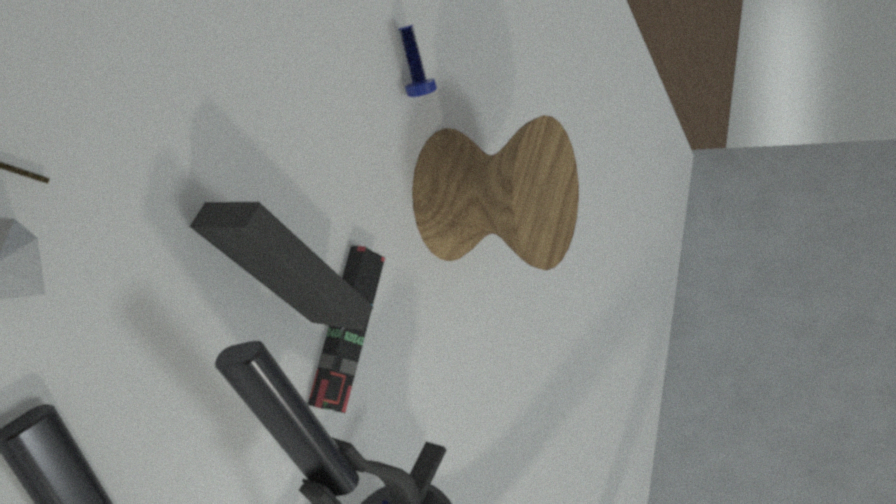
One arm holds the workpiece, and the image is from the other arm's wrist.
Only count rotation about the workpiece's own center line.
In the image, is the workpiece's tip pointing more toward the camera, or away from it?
Toward
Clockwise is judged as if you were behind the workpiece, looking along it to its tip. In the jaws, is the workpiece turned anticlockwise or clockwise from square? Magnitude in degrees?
Clockwise, 26 deg
